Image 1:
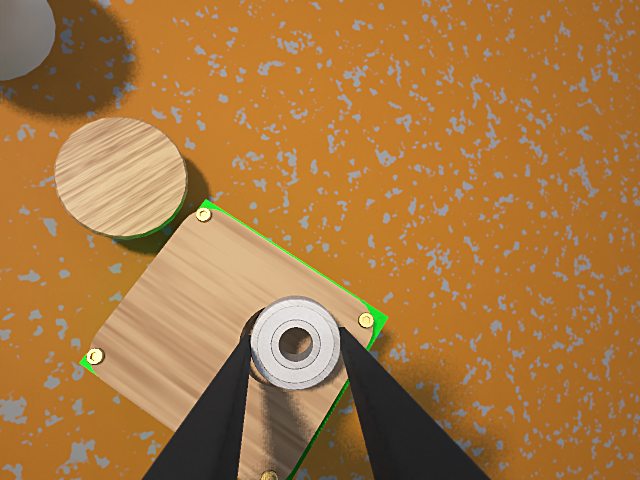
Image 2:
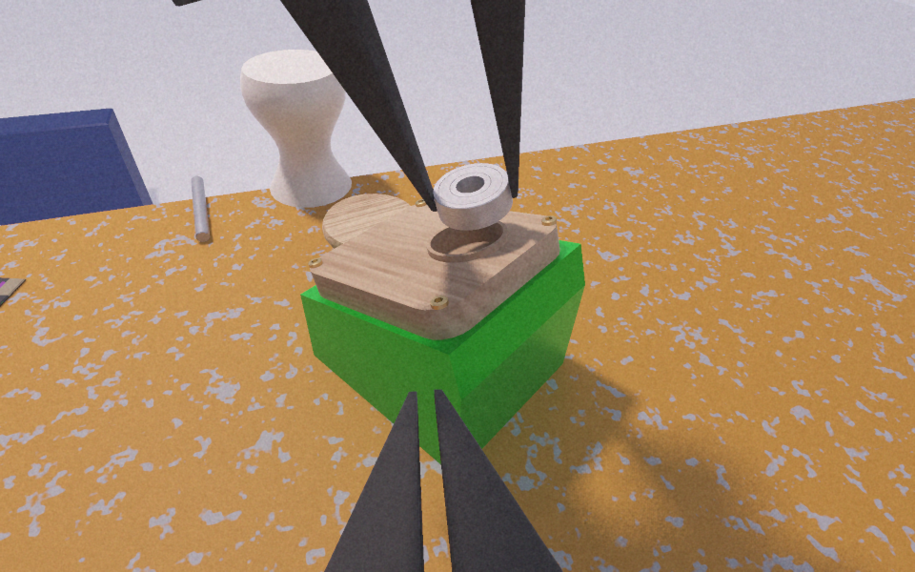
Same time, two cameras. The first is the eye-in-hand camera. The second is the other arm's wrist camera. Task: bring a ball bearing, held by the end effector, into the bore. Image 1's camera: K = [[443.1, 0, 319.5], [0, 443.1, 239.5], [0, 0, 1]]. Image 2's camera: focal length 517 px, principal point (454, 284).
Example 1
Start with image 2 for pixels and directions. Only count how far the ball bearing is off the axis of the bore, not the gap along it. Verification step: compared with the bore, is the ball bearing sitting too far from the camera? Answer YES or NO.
YES
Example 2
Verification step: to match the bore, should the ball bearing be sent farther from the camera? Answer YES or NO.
NO
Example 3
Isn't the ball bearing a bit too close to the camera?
No
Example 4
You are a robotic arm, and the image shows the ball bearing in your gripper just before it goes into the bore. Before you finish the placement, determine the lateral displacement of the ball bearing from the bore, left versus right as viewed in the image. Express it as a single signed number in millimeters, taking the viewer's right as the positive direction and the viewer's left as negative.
+6 mm
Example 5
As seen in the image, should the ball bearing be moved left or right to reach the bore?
Left
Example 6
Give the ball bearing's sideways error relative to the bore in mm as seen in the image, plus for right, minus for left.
+6 mm
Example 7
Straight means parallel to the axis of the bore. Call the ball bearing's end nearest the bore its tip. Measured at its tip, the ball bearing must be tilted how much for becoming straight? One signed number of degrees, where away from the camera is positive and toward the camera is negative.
-14°
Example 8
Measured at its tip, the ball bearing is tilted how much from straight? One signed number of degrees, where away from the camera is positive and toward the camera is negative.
+14°
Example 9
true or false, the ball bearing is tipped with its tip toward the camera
false
